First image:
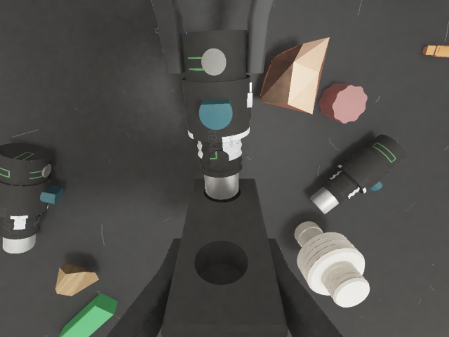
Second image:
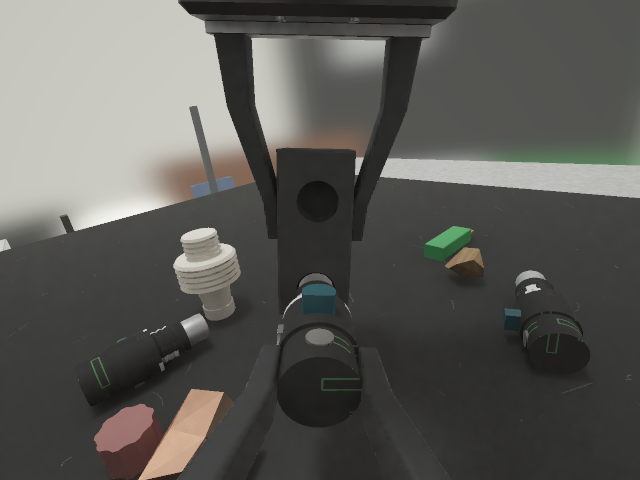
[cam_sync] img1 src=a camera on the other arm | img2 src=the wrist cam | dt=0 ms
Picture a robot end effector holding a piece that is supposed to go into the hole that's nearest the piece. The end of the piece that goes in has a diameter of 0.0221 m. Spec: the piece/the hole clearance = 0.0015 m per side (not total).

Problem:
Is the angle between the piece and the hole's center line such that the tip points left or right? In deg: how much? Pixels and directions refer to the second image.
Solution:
left, 2.3°

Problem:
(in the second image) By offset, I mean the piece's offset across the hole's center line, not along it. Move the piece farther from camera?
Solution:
Yes

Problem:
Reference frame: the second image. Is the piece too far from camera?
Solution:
No
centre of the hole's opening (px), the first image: [222, 191]
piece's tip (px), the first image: [222, 190]
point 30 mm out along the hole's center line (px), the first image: [222, 151]
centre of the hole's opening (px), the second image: [315, 290]
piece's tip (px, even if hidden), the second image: [315, 288]
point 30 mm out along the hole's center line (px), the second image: [314, 313]
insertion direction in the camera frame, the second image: [0.01, -0.28, 0.96]
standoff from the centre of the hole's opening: 2.5 mm
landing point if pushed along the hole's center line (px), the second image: [316, 287]
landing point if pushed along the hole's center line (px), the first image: [222, 193]

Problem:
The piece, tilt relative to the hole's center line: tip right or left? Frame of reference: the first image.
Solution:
right

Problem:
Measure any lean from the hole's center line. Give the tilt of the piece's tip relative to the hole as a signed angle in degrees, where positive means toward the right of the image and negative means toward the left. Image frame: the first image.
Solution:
+2.3°
